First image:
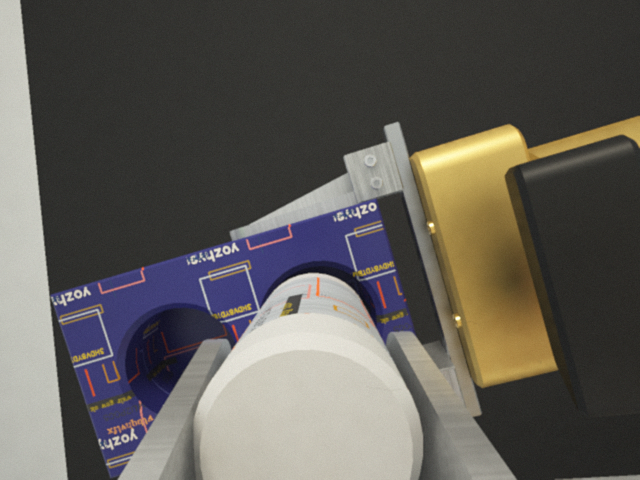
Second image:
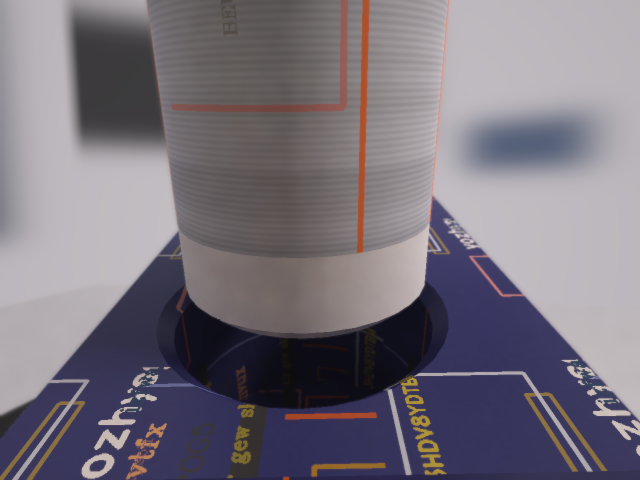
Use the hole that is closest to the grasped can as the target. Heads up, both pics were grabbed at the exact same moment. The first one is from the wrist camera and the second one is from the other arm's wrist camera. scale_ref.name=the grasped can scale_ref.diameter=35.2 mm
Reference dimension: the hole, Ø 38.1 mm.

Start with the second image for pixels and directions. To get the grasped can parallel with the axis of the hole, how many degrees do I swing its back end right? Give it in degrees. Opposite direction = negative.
0
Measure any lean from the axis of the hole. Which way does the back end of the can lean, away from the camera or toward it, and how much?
Away from the camera, 2 degrees.
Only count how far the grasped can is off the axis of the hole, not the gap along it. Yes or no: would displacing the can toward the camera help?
Yes
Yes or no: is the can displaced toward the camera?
No
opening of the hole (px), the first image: [321, 323]
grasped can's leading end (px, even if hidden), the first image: [314, 326]
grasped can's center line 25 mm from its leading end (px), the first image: [312, 349]
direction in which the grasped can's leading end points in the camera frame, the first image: [0.00, -0.04, 1.00]
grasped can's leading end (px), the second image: [306, 280]
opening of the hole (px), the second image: [303, 303]
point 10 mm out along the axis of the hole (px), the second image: [301, 242]
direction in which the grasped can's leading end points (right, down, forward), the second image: [0.01, 0.94, 0.35]
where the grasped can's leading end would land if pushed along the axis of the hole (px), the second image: [307, 295]
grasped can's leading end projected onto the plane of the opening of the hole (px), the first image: [314, 324]
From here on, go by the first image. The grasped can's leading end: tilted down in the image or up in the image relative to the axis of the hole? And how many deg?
0°
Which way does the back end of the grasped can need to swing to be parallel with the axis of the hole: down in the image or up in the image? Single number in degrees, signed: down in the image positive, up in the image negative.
0
